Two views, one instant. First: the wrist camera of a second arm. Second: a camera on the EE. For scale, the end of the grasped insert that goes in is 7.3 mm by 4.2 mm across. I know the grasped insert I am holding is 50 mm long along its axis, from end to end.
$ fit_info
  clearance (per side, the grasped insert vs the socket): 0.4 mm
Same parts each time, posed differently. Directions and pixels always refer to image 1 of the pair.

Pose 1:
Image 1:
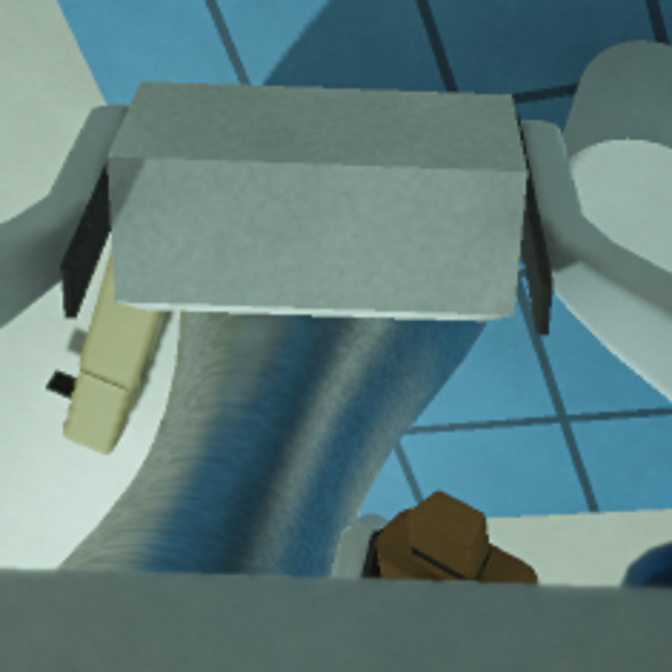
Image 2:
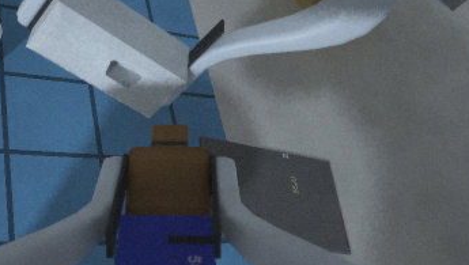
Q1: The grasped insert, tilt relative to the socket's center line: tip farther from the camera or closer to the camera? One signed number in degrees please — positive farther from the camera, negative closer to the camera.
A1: -8
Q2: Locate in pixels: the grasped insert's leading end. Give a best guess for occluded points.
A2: [449, 516]
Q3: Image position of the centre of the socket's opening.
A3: [357, 289]
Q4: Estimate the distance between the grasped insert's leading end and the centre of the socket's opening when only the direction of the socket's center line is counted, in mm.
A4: 18.6 mm

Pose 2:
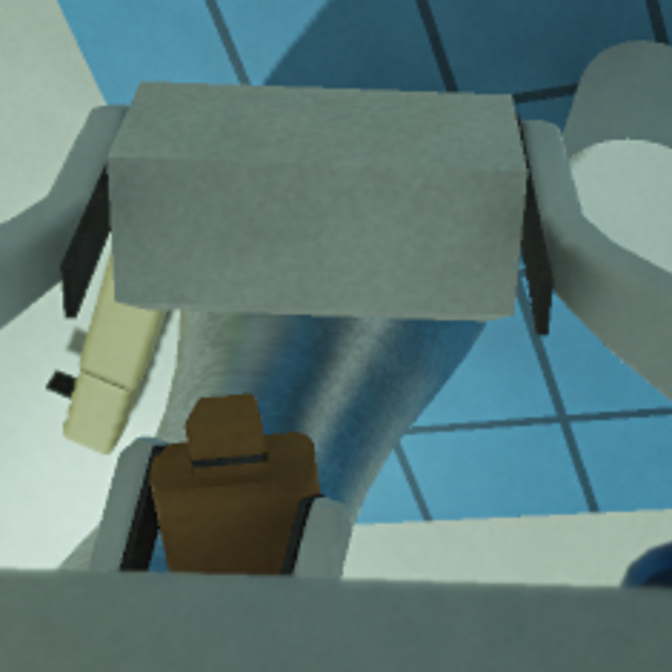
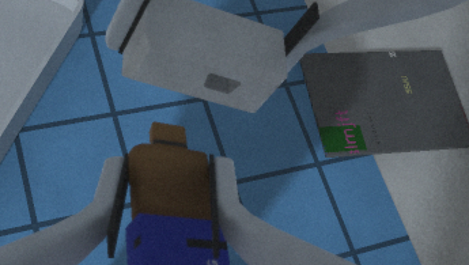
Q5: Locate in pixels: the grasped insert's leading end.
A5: [223, 408]
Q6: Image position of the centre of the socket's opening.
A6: [357, 289]
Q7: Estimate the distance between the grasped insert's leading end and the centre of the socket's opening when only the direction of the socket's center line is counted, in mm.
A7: 14.9 mm

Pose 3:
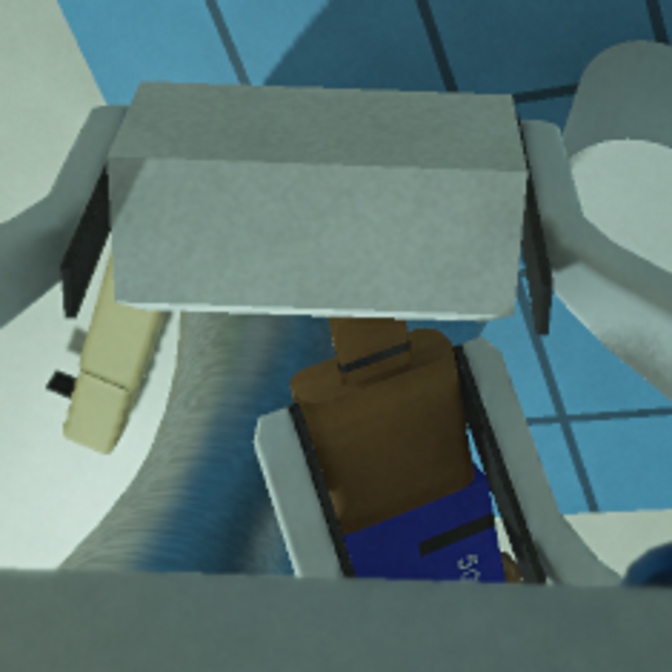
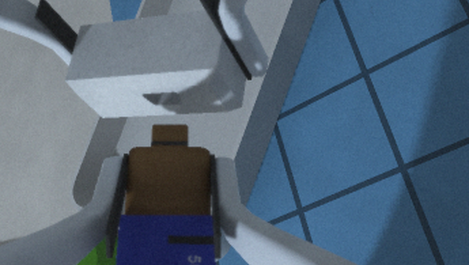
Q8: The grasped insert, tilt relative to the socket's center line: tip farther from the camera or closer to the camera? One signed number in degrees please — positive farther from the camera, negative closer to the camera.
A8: +6
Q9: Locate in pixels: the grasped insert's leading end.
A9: [360, 306]
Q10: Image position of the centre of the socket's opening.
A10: [357, 289]
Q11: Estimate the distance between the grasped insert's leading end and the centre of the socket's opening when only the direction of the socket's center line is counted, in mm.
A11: 4.8 mm

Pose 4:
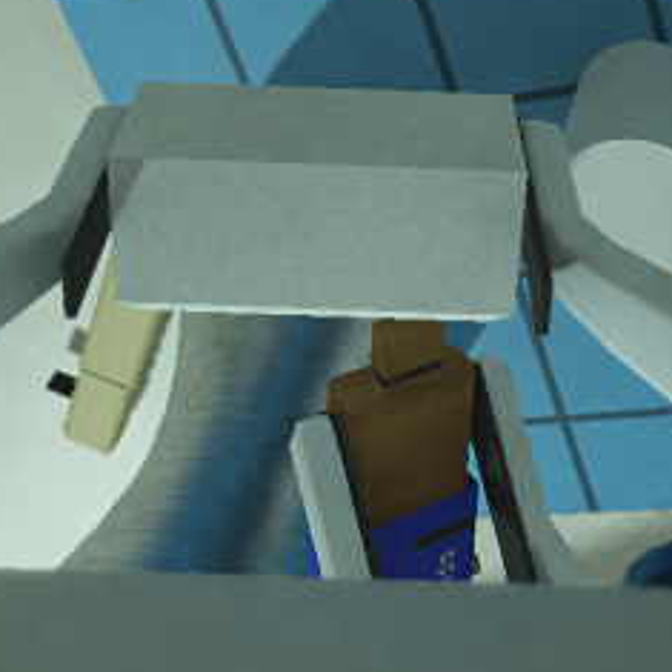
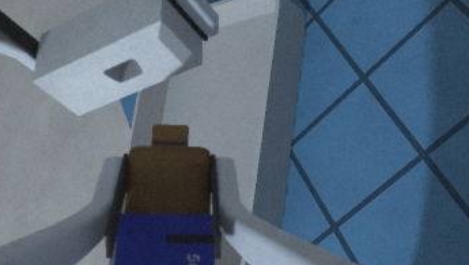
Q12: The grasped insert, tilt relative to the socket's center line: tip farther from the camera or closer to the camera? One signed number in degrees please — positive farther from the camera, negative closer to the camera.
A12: +1
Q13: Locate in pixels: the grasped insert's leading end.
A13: [404, 324]
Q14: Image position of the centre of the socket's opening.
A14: [357, 289]
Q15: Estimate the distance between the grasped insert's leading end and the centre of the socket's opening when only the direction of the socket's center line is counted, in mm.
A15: 10.6 mm

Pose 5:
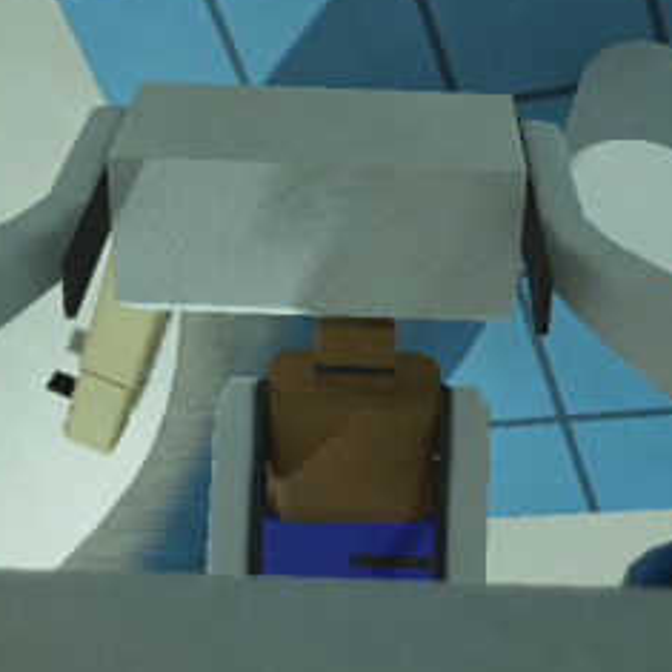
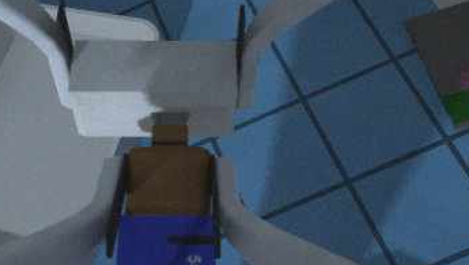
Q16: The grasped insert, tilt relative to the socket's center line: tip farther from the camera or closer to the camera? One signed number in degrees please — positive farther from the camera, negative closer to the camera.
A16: 0
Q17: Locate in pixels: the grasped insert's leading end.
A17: [356, 315]
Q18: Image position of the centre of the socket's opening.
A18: [357, 289]
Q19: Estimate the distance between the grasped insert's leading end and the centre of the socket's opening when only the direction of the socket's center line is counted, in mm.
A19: 2.8 mm

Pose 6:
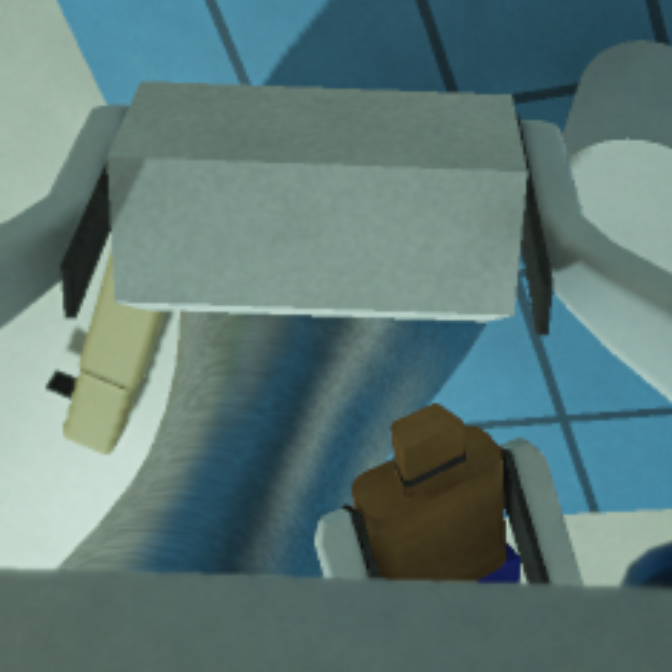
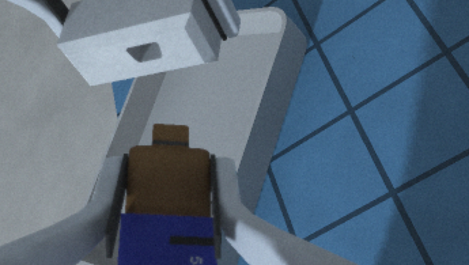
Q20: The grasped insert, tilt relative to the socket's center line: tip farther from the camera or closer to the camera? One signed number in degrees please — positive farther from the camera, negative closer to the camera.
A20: -5
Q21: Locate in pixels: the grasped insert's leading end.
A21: [423, 423]
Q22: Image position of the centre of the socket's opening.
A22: [357, 289]
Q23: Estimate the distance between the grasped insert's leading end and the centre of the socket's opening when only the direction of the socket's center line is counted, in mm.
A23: 18.9 mm
